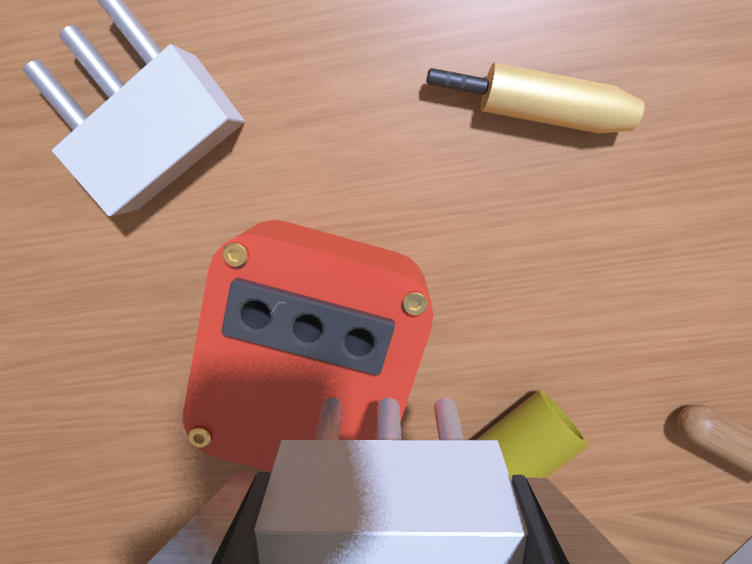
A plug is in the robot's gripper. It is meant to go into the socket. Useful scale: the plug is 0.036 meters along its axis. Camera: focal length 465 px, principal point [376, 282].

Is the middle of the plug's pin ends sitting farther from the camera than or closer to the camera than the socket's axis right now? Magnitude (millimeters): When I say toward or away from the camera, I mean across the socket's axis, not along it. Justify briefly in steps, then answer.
Leading end at [388, 407], socket at [307, 329]
Gap along the axis ≈ 8.6 mm
Pushed straight in, it lands at [388, 386]
Its miss has a component of 40.7 px farther from the camera
Scale that way ≈ 4.02 px/mm
Offset = 40.7 / 4.02 = 10.1 mm
Answer: Farther, 10.1 mm
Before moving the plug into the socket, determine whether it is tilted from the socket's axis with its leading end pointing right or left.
Left
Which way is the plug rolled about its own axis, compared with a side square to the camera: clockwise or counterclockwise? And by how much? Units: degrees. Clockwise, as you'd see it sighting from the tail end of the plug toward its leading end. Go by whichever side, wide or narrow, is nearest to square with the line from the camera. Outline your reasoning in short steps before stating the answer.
Across its leading end, its midline runs from [321, 406] to [455, 407]
Square to the camera, that would run from [321, 407] to [455, 406]
So it's rolled about 1° clockwise
Answer: Clockwise, 1°
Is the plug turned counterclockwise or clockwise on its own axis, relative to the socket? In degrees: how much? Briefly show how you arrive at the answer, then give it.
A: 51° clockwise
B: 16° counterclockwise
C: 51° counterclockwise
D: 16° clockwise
Across its leading end, its midline runs from [321, 406] to [455, 407]
Matched to the socket, that would run from [323, 391] to [451, 422]
So it's rolled about 16° counterclockwise
Answer: B
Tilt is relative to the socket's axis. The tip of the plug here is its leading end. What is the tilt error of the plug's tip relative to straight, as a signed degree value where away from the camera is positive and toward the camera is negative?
-5°
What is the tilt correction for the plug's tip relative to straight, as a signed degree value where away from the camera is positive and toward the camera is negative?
+5°
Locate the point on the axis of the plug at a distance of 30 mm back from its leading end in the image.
[389, 528]
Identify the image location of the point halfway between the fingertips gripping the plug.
[389, 512]
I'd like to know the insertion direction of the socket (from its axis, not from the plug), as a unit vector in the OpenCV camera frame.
[0.03, -0.28, 0.96]
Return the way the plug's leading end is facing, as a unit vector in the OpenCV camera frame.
[0.02, -0.36, 0.93]
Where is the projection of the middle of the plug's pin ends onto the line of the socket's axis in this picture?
[299, 345]
